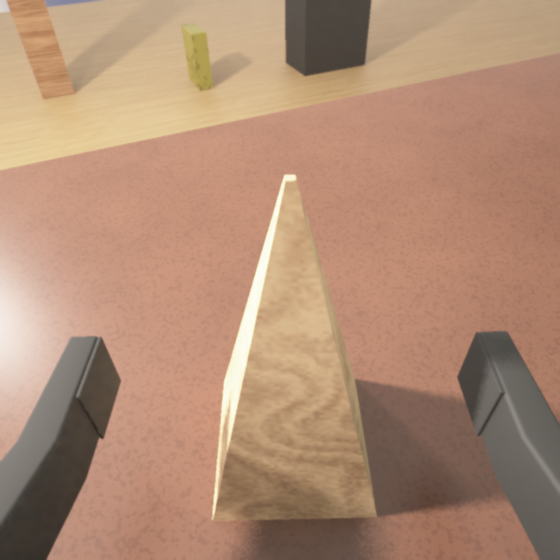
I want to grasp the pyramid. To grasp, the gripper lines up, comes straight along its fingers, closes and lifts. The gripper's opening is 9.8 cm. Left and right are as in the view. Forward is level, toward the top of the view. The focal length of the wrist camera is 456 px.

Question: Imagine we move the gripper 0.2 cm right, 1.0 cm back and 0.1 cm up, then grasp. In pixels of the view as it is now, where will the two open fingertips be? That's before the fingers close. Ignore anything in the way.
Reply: (107, 388) and (486, 384)

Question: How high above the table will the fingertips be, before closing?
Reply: 4.4 cm

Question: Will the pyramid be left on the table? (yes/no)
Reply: no
